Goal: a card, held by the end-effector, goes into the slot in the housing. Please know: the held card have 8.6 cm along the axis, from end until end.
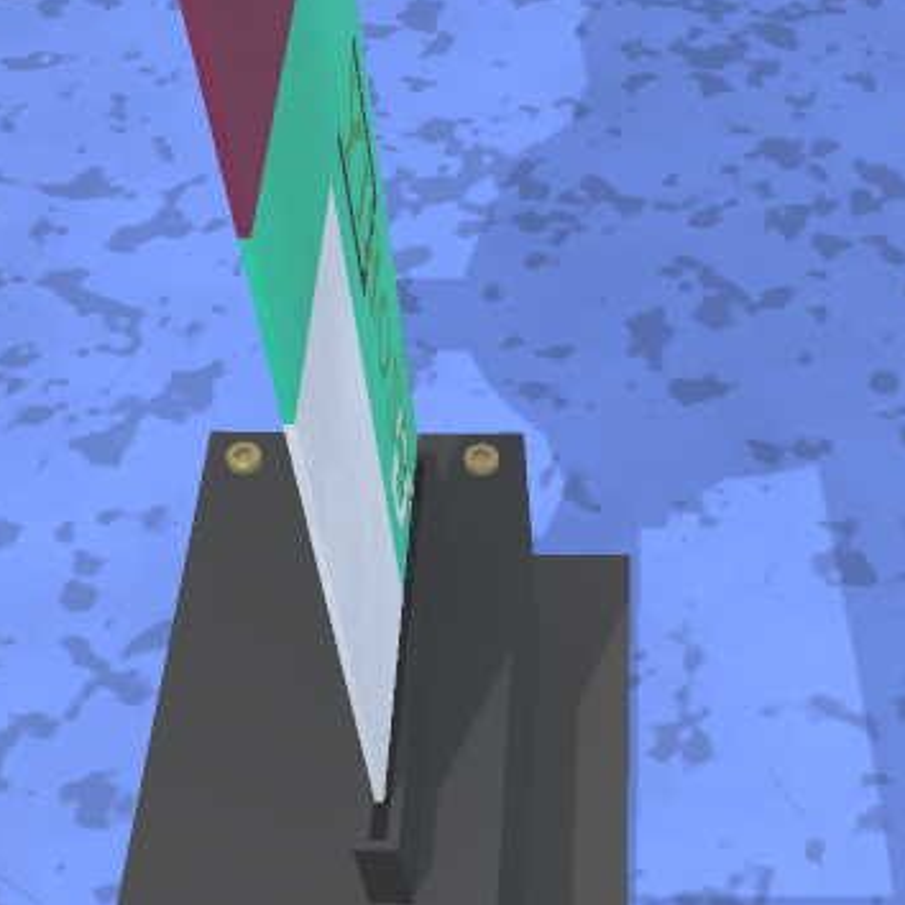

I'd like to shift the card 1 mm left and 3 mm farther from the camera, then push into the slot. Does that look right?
Not yet. That move goes the wrong way. Move the card 1 mm left and 3 mm closer to the camera. Then push it straight in.
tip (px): (398, 606)
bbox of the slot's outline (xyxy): [369, 465, 421, 831]
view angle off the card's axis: 41°
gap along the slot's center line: 2 mm
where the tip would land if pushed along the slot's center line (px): (400, 615)
